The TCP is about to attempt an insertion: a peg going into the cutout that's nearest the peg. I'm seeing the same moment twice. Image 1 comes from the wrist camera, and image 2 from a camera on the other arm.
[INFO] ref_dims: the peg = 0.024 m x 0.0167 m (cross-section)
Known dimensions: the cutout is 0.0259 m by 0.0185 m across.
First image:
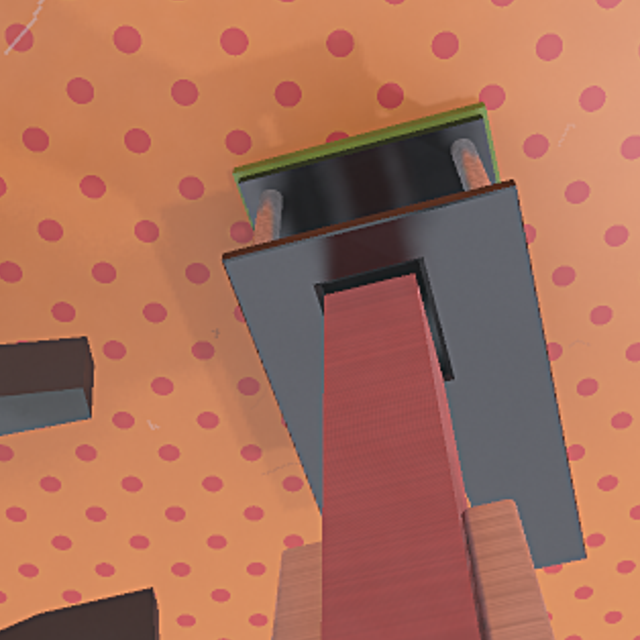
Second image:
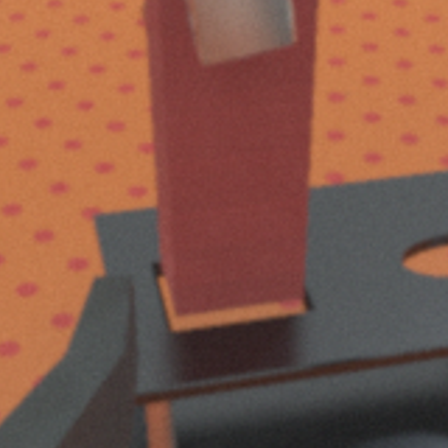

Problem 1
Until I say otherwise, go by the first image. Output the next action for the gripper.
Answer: It's lined up and straight, so guide it straight in.
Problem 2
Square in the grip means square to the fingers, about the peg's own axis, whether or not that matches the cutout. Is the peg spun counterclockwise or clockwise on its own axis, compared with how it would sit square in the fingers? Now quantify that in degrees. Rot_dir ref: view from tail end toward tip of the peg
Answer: 0.0°
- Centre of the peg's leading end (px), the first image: (385,338)
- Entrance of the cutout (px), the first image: (386,333)
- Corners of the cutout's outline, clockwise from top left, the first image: (319,287), (419,262), (449,376), (356,398)
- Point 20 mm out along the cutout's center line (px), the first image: (393,398)
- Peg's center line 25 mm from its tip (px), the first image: (394,424)
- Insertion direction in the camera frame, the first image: [-0.03, -0.49, 0.87]
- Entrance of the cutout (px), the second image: (231,286)
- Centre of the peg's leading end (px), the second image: (230,279)
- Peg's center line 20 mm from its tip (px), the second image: (230,192)
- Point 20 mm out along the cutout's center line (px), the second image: (230,199)
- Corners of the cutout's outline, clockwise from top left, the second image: (156,265), (285,247), (309,307), (172,327)
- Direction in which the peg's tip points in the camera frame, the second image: [-0.01, 0.71, 0.70]
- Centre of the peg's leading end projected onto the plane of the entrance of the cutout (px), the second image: (230,287)
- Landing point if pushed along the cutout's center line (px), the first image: (385,333)
